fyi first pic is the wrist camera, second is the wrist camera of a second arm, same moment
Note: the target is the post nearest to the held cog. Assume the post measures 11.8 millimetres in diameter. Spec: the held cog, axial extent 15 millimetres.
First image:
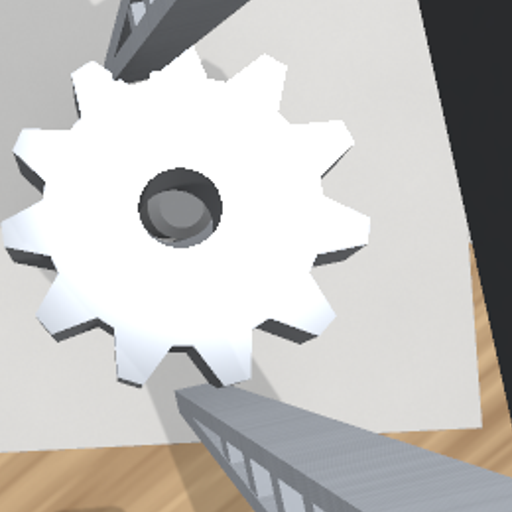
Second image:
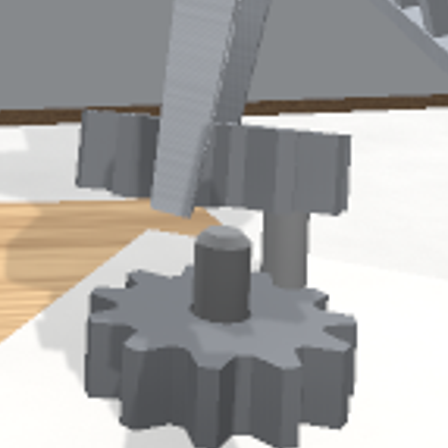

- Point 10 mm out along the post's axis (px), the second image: x=226, y=183
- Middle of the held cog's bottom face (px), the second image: x=209, y=196
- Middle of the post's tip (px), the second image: x=224, y=231
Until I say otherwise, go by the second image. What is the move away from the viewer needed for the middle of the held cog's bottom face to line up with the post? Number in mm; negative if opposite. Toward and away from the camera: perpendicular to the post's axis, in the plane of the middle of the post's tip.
3
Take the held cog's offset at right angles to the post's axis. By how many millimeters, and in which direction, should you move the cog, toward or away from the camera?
3 mm away from the camera
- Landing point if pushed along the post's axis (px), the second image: x=207, y=234
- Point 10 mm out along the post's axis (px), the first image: x=188, y=203
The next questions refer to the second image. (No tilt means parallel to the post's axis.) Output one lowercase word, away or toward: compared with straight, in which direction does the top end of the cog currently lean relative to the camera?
away
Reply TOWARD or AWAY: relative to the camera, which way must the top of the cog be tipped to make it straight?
TOWARD
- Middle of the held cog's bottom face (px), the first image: x=174, y=227
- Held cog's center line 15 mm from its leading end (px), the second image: x=214, y=122
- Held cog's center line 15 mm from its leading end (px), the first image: x=180, y=207
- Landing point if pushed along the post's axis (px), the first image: x=169, y=227
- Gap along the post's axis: 8 mm
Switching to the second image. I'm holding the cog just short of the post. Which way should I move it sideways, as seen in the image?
Right.
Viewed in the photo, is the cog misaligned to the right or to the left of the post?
Left
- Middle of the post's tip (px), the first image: x=182, y=205
